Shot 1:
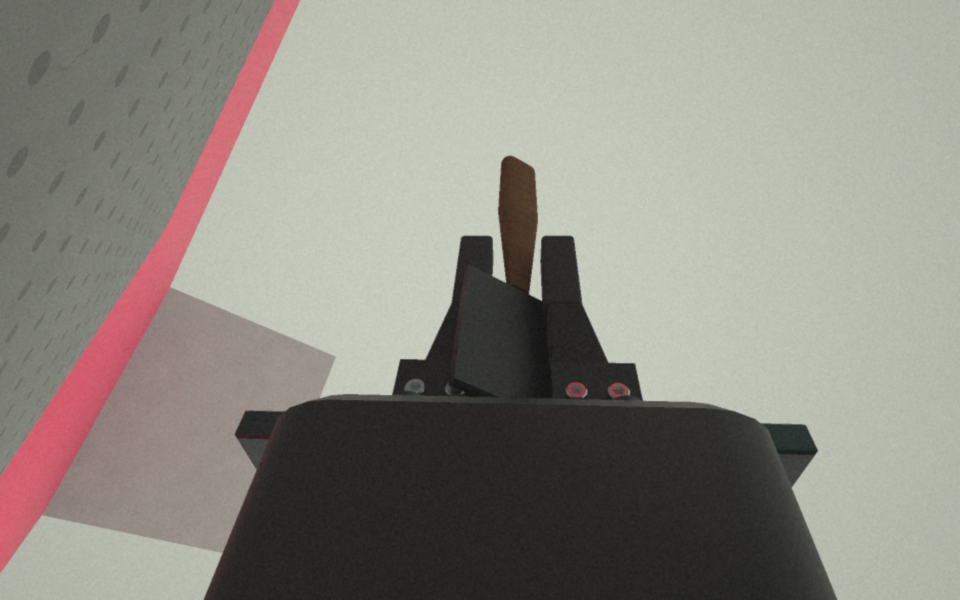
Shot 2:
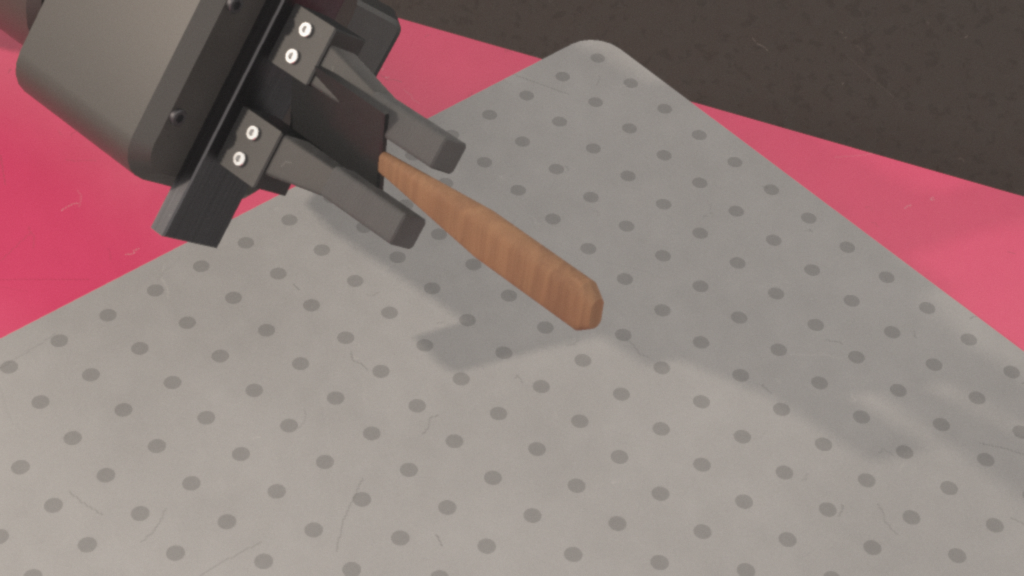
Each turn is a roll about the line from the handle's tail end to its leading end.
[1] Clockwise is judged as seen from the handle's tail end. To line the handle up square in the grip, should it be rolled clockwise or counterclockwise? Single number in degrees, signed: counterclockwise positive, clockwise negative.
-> 31

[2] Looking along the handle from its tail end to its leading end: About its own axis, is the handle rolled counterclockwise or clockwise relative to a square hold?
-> clockwise

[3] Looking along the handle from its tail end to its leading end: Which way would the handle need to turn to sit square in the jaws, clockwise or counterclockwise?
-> counterclockwise
